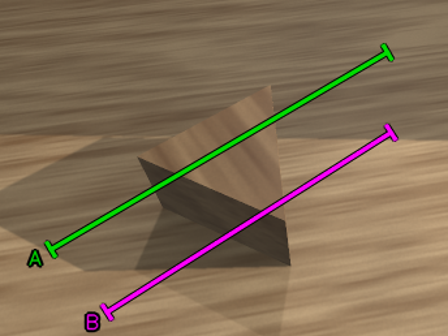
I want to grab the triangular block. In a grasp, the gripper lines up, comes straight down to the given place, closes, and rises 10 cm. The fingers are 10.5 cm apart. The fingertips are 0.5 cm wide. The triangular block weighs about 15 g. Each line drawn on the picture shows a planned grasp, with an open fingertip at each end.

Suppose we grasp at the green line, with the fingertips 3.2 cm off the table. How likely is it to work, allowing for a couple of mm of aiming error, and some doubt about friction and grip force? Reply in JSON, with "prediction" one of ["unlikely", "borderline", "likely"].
{"prediction": "unlikely"}
